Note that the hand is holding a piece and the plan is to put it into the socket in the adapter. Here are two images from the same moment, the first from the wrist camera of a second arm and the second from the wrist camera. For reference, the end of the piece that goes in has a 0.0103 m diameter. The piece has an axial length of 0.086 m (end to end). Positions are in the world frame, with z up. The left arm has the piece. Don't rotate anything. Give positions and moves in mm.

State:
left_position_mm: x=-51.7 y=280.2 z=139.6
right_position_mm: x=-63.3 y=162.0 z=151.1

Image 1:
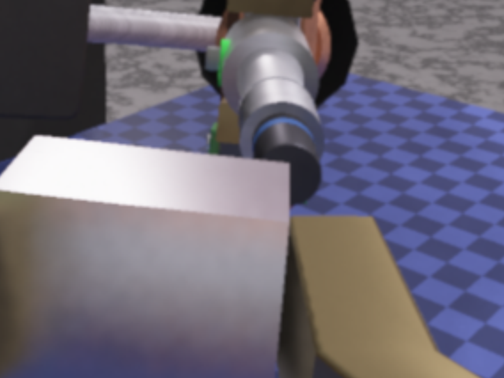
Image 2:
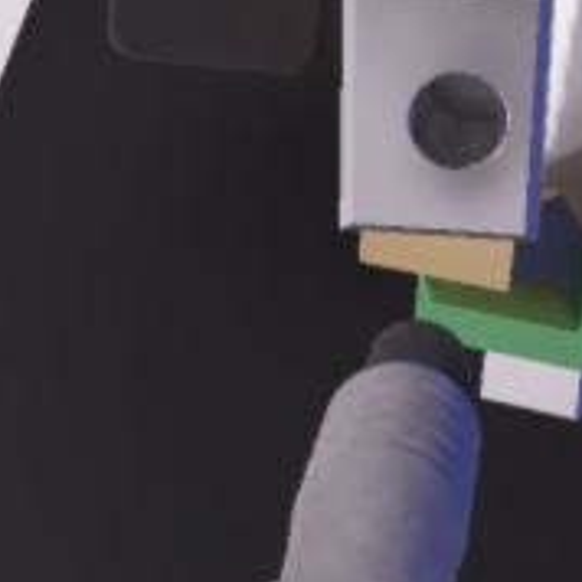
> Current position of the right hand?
x=-63.3 y=162.0 z=151.1
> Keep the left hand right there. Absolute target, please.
x=-51.7 y=280.2 z=139.6
